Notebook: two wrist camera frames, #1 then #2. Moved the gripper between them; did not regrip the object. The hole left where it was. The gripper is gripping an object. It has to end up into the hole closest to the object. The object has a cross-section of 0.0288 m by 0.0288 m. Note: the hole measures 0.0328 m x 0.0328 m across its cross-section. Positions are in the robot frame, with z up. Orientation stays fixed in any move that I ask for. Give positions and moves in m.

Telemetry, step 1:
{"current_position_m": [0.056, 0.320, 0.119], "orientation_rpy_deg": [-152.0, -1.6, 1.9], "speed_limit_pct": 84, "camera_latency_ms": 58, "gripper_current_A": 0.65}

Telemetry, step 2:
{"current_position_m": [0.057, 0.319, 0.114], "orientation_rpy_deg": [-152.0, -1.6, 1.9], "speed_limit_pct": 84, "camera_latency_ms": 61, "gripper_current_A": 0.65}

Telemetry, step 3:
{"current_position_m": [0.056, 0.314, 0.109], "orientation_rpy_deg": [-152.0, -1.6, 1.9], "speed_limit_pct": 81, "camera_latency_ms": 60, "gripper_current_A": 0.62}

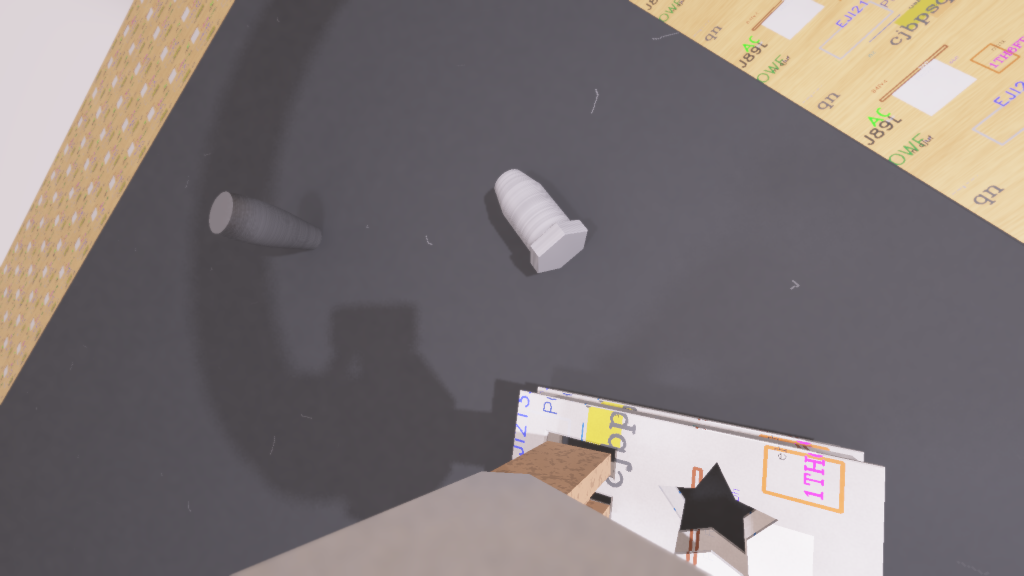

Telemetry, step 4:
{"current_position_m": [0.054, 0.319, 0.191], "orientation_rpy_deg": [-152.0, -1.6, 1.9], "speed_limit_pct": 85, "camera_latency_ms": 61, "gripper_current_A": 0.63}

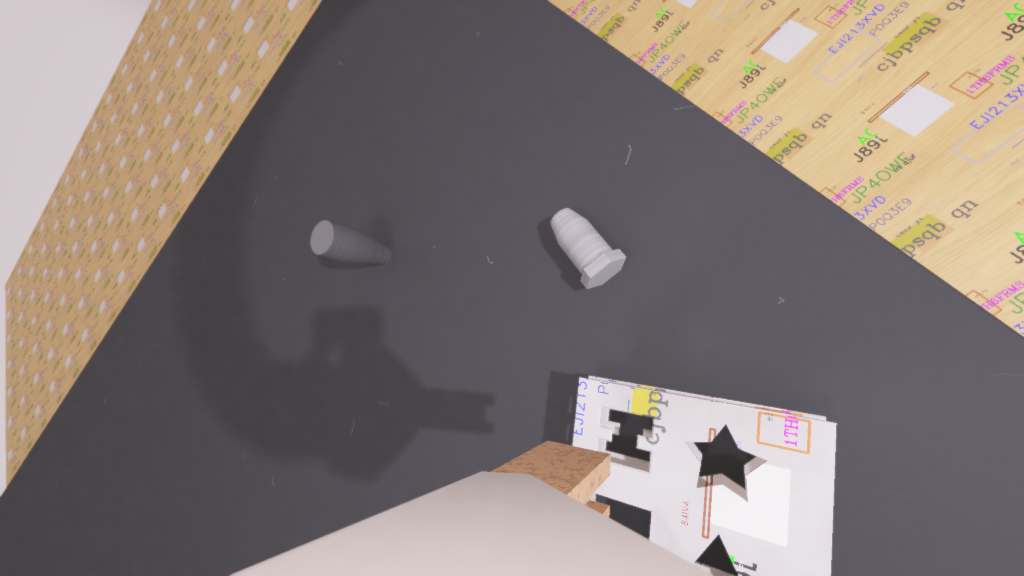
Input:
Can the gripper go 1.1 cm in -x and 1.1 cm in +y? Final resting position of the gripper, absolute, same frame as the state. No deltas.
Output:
[0.043, 0.330, 0.191]
